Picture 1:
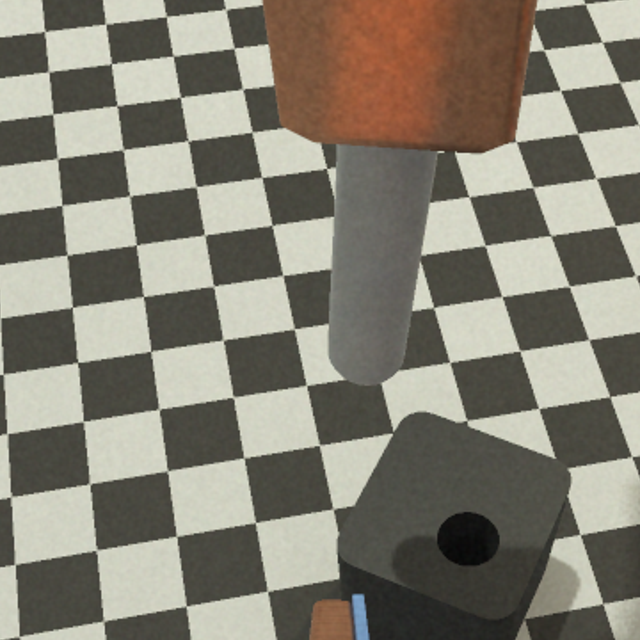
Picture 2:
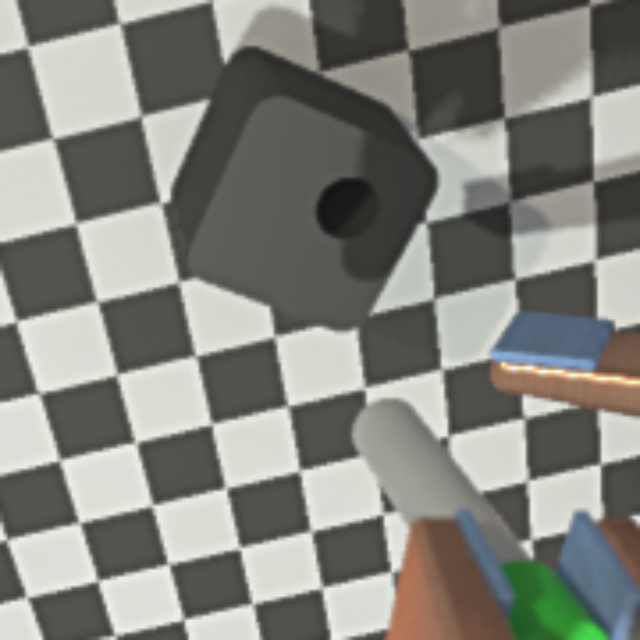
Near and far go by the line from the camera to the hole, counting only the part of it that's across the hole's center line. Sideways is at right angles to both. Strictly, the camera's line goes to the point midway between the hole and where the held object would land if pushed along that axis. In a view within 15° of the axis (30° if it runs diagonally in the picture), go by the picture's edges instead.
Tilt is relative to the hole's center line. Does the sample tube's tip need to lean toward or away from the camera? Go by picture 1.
It needs to lean toward the camera.
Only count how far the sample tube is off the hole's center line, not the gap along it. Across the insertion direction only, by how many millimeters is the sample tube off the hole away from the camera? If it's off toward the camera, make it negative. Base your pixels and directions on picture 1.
+1.2 mm
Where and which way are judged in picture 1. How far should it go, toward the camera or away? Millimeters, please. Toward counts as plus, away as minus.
+1.2 mm
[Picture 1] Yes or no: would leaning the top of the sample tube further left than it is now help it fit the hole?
yes
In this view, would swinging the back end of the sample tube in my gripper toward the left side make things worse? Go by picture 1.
No
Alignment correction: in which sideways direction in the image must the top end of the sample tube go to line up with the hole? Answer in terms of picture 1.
Left
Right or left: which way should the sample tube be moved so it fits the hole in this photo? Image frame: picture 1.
right
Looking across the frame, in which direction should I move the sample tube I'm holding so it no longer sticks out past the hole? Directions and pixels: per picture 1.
To the right.
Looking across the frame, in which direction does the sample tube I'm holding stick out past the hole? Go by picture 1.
To the left.
